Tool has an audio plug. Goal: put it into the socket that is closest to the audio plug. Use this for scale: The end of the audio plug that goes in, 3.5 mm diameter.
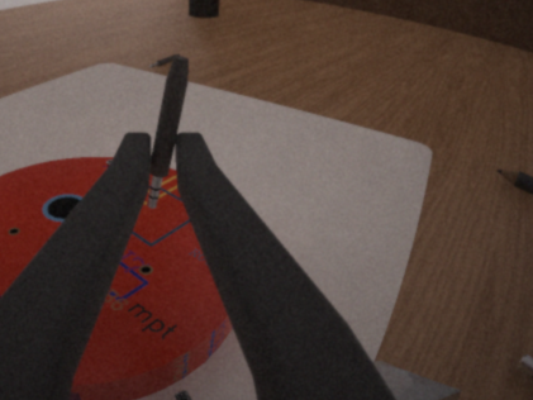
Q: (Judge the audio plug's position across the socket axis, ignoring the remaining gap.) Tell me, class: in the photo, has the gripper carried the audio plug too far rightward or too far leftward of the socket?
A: It has carried it too far rightward.
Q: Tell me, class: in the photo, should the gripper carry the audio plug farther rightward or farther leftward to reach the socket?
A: It should carry it farther leftward.
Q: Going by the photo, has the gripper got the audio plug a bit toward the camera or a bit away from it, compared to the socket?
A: A bit toward the camera, 3 mm.
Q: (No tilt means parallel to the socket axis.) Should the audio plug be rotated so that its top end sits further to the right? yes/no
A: no
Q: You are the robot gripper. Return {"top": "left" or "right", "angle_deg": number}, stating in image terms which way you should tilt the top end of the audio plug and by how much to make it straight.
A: {"top": "left", "angle_deg": 10}
